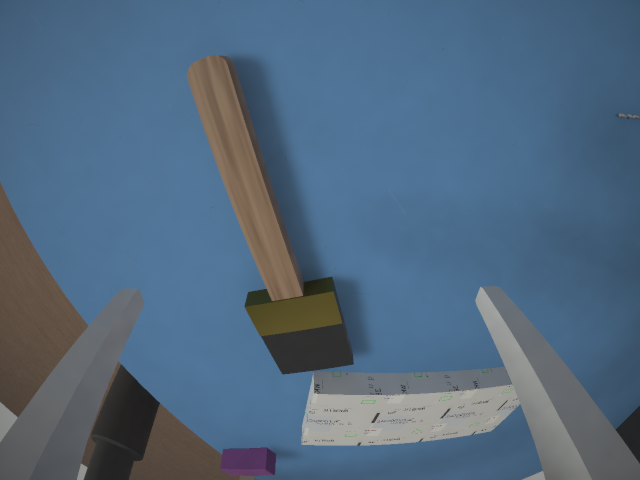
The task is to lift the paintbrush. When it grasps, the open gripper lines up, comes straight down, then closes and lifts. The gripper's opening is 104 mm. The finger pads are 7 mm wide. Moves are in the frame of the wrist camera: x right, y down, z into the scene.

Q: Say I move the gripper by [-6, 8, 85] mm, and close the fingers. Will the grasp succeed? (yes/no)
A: yes

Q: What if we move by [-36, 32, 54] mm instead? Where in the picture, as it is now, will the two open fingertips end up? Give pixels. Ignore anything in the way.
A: [142, 335] and [345, 343]

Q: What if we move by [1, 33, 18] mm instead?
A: [177, 372] and [450, 370]
